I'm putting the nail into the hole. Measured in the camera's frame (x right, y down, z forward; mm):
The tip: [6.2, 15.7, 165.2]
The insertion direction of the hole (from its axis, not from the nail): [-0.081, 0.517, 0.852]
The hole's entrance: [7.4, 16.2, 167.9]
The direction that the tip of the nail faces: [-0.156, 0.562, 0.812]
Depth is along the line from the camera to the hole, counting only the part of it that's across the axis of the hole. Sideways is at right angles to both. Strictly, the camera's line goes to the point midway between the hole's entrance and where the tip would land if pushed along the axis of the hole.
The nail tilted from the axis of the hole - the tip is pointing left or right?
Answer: left
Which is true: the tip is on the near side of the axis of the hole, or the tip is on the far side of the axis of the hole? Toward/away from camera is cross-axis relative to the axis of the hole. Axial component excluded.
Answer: near side
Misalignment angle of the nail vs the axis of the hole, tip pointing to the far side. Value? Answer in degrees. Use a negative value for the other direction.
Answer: -4
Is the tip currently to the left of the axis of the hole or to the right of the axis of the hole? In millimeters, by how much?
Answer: left, 1.2 mm
